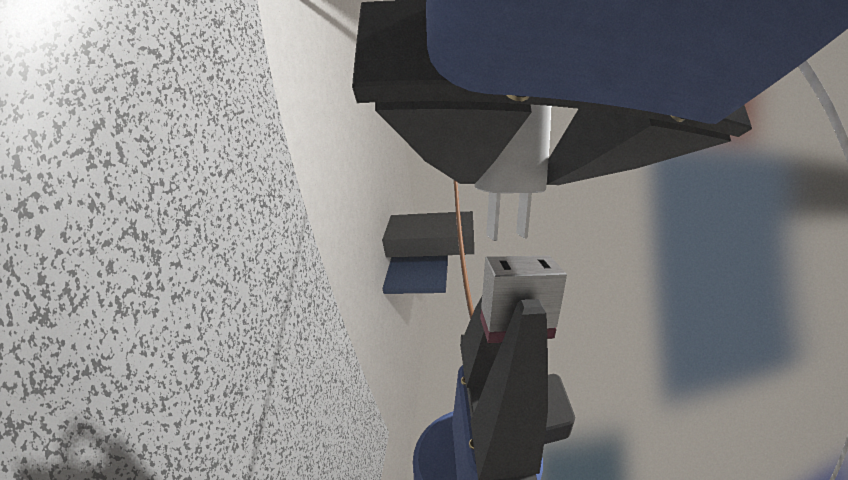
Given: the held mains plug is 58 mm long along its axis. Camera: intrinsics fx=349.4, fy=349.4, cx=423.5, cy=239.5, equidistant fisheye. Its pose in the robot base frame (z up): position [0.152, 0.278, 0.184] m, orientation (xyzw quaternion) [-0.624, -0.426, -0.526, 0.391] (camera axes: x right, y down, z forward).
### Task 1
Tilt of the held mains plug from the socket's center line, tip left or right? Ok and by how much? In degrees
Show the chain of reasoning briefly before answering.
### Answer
Tip at [506, 237]
30 mm back along its center line: [512, 155]
If it were straight, that would be at [511, 156]
The difference has a component of 0.7 px right
At about 2.84 px/mm, that's 0.7 / 2.84 = 0.2 mm
Its back end leans asin(0.2 / 30) = 0° that way
Answer: 0 degrees
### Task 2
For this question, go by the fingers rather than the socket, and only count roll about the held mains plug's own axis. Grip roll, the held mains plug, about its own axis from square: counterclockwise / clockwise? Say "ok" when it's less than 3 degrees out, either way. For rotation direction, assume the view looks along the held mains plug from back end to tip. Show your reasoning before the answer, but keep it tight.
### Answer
Across its tip, its midline runs from [489, 238] to [523, 236]
Square in the fingers, that would run from [488, 237] to [525, 237]
So it's rolled about 13° counterclockwise
Answer: Counterclockwise
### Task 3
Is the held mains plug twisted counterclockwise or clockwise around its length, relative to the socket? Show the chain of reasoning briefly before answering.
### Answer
Across its tip, its midline runs from [489, 238] to [523, 236]
Matched to the socket, that would run from [488, 237] to [525, 237]
So it's rolled about 13° counterclockwise
Answer: Counterclockwise
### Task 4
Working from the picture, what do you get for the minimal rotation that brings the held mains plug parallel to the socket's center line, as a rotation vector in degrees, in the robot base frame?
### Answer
[0, -1, 1]
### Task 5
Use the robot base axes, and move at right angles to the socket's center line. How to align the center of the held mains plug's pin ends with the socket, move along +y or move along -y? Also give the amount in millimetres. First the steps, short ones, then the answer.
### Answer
Move right ≈ 7.0 mm, along [0.08, -0.16, 0.98]
Move to the far side ≈ -23.4 mm, along [0.01, 0.99, 0.16]
y: 7.0 × -0.16 + -23.4 × 0.99 = -24.3 mm
Answer: -y, 24.3 mm
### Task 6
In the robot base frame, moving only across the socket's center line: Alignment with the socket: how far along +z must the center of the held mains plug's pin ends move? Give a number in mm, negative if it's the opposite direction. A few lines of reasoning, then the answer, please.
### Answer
Move right ≈ 7.0 mm, along [0.08, -0.16, 0.98]
Move to the far side ≈ -23.4 mm, along [0.01, 0.99, 0.16]
z: 7.0 × 0.98 + -23.4 × 0.16 = 3.1 mm
Answer: +3.1
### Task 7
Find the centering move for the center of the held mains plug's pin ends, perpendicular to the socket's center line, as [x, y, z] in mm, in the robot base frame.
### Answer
[0.3, -24.2, 3.2]
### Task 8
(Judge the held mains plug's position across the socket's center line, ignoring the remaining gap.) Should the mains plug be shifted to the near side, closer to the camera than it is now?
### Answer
Yes
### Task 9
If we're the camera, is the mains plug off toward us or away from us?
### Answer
away from us
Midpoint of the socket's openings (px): [525, 264]
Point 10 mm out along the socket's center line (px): [528, 233]
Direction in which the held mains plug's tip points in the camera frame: [-0.01, 0.95, 0.32]
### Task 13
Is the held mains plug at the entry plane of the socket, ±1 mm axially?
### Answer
Yes
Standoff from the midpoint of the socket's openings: 0.3 mm
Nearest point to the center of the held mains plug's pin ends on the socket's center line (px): [525, 263]
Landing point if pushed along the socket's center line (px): [506, 238]
